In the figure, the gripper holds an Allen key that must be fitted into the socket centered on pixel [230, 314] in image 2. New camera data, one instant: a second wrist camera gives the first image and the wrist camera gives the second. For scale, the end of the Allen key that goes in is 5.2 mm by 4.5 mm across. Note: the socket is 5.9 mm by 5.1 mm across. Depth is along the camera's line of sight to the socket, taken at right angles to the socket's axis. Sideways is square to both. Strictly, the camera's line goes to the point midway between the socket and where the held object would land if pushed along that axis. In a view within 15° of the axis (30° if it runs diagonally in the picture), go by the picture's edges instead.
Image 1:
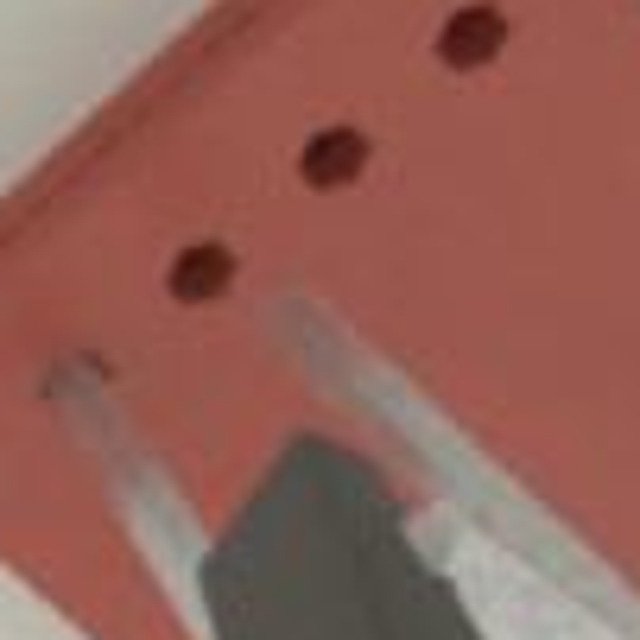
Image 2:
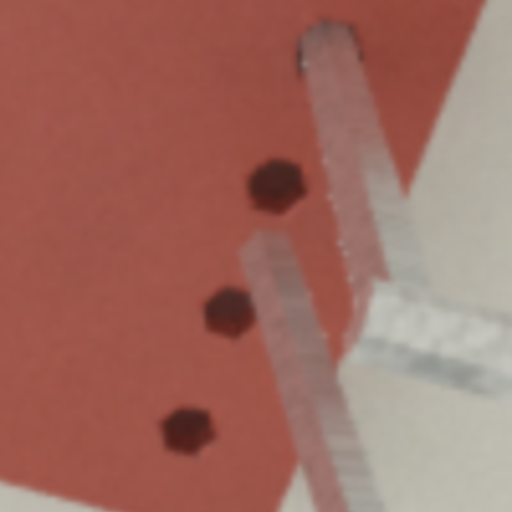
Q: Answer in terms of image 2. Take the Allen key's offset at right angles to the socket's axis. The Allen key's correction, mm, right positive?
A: -3.7 mm
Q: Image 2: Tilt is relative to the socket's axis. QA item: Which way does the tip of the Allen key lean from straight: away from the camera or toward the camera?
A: The tip leans 5° toward the camera.
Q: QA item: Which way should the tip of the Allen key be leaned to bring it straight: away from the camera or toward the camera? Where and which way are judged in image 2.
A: The tip should be leaned 5° away from the camera.
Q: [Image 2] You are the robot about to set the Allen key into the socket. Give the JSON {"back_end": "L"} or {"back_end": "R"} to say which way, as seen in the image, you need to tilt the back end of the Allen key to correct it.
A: {"back_end": "L"}
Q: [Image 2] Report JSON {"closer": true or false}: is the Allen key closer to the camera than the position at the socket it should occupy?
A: {"closer": true}
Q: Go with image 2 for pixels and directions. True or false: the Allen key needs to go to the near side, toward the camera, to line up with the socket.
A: False
